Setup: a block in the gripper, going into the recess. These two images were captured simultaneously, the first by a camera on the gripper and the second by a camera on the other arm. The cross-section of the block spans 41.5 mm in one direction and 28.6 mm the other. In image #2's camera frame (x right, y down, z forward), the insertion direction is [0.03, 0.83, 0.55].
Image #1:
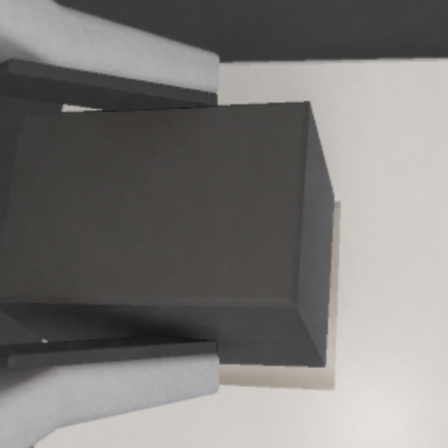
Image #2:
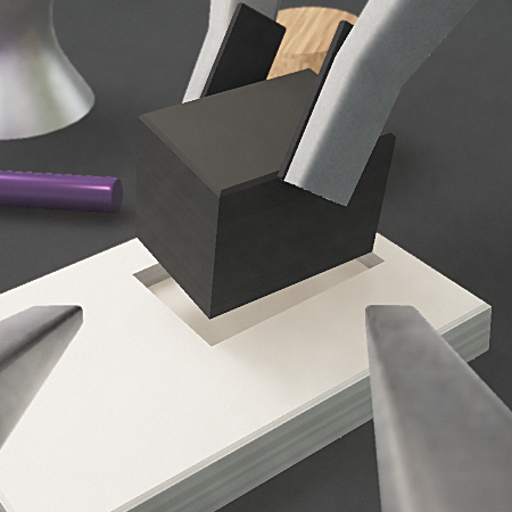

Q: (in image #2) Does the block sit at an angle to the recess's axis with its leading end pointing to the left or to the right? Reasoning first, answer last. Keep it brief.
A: Leading end at (255, 247)
30 mm back along its center line: (268, 130)
If it were straight, that would be at (244, 121)
The difference has a component of 23.3 px to the right
At about 5.12 px/mm, that's 23.3 / 5.12 = 4.6 mm
Its back end leans asin(4.6 / 30) = 9° that way, so its leading end points to the left
Final answer: left
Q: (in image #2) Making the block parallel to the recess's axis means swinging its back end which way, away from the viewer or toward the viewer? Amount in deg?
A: away, 7°
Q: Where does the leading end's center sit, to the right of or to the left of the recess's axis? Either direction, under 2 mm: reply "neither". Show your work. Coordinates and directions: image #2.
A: Leading end at (255, 247), recess at (258, 267)
Gap along the axis ≈ 6.3 mm
Pushed straight in, it lands at (257, 271)
Its miss has a component of 1.8 px to the left
Scale that way ≈ 4.62 px/mm
Offset = 1.8 / 4.62 = 0.4 mm
Final answer: neither
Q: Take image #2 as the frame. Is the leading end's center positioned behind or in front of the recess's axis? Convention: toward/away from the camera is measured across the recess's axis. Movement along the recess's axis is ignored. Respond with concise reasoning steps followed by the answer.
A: Image #2: leading end at (255, 247), recess at (258, 267)
Image #1: leading end at (204, 279), recess at (205, 290)
Let g be the gap along the axis, d the offset away from image #2's camera, and s the offset to the right in image #2
s ≈ -0.4 mm
In image #2 it looks 4.4 mm out along the axis: 0.82 g + 0.58 d = 4.4
In image #1 it looks -1.3 mm across the axis (down is positive): 1.0 d + 0.06 s = -1.3
Solving: g = 6.3 mm, d = -1.3 mm
Final answer: in front
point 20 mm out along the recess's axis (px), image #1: (180, 270)
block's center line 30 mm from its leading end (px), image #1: (150, 204)
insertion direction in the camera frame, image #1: [0.18, 0.17, 0.97]
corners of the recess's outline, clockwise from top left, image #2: (131, 274), (297, 202), (385, 260), (211, 346)
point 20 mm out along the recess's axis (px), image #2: (252, 188)
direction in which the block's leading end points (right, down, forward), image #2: [-0.13, 0.77, 0.63]
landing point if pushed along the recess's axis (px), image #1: (211, 285)
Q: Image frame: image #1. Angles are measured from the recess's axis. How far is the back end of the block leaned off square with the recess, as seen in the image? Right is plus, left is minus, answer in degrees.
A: -3°
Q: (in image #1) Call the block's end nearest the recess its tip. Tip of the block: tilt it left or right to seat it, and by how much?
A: Left by 3°
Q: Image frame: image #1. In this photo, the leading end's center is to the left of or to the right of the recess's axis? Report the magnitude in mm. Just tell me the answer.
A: right, 1.0 mm
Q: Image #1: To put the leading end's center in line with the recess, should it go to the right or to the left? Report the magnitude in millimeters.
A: left, 1.0 mm
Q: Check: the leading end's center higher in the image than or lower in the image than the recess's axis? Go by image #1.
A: higher
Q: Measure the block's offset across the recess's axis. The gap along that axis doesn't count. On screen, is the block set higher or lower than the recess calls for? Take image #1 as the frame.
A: higher
